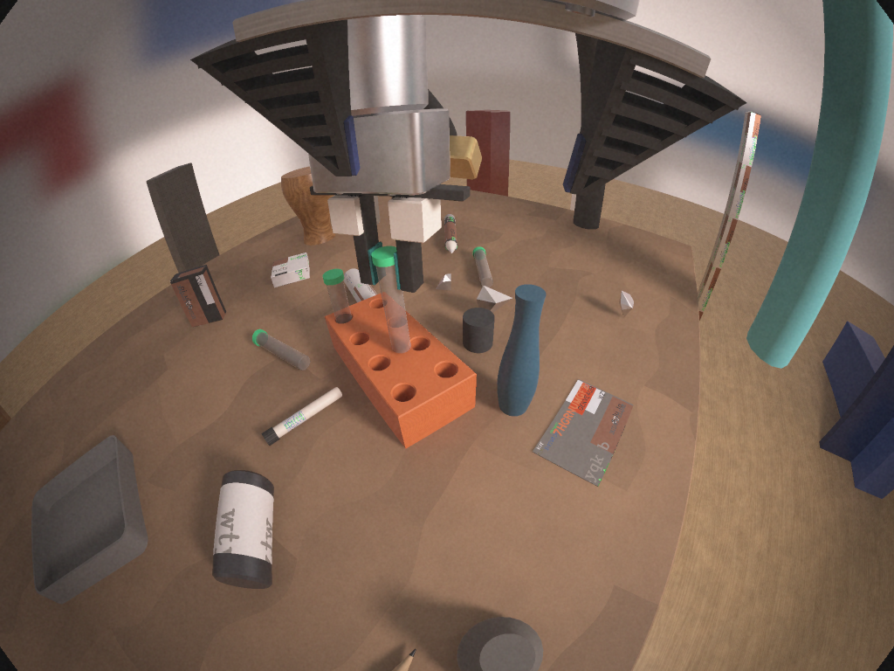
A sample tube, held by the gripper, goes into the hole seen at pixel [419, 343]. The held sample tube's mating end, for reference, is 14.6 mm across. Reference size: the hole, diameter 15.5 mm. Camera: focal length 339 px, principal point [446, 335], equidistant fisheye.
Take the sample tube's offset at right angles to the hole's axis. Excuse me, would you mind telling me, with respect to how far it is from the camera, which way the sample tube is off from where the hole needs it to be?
Too near the camera

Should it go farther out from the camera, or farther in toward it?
Farther out from the camera, 4.0 mm.

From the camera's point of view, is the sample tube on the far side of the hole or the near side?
The near side

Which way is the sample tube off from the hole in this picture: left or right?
left

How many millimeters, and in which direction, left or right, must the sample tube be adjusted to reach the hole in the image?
14.0 mm, right

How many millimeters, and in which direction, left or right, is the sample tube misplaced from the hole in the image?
14.0 mm, left
